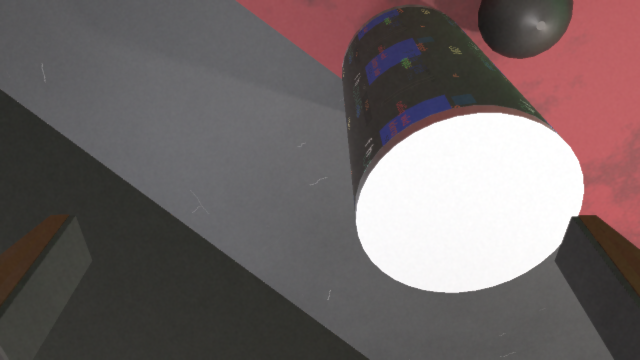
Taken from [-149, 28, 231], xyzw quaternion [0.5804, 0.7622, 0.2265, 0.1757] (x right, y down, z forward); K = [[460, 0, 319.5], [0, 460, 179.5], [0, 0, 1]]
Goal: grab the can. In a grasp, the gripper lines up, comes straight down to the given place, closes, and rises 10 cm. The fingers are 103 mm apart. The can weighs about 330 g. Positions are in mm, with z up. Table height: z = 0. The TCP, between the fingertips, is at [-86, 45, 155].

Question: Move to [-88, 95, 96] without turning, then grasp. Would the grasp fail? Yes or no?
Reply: No

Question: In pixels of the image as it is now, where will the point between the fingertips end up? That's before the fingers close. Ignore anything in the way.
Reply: [467, 151]

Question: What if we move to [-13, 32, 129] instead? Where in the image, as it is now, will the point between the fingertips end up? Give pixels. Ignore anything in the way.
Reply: [228, 340]

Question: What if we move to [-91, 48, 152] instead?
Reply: [339, 217]
